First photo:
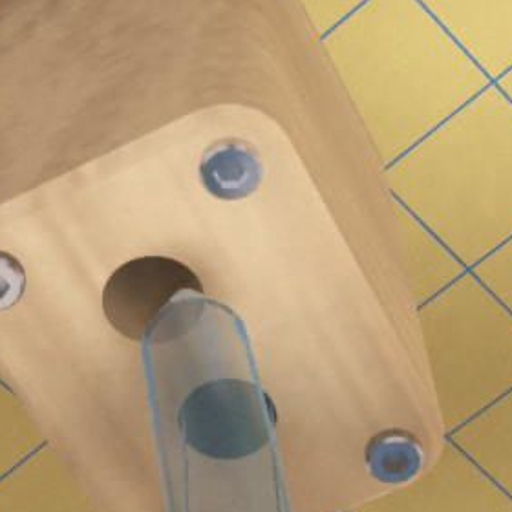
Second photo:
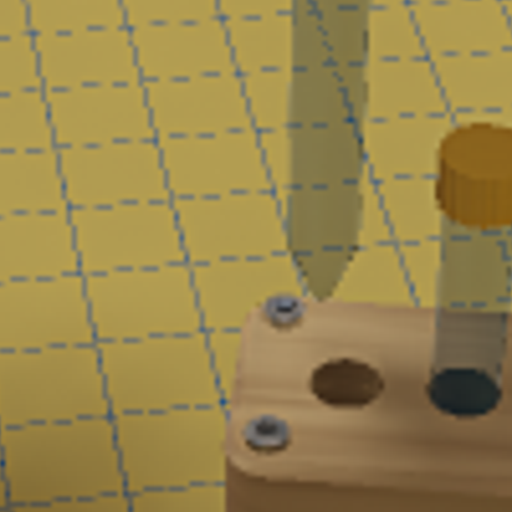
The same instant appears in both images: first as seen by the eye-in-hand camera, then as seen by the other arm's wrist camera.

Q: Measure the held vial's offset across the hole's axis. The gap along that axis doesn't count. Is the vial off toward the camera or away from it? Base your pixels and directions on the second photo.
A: away

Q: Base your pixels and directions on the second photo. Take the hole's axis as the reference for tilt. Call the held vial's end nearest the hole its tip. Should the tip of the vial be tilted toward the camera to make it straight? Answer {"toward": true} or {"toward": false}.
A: {"toward": false}

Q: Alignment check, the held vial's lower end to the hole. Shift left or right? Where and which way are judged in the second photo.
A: Right

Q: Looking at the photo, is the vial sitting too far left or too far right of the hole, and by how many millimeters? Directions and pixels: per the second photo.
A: Too far left, 3.6 mm
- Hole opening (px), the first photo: (153, 300)
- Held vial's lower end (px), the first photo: (185, 299)
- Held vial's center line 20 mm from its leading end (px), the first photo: (210, 422)
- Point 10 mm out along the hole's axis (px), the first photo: (153, 359)
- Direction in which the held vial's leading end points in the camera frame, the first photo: [-0.12, -0.52, 0.85]
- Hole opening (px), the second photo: (346, 383)
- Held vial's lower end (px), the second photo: (321, 296)
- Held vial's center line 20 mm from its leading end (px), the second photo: (325, 156)
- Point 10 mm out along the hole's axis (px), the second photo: (348, 322)
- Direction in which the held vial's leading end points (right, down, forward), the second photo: [-0.04, 0.73, 0.69]
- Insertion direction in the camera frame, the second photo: [-0.04, 0.66, 0.75]
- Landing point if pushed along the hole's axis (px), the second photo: (319, 355)
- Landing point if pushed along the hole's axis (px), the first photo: (183, 244)
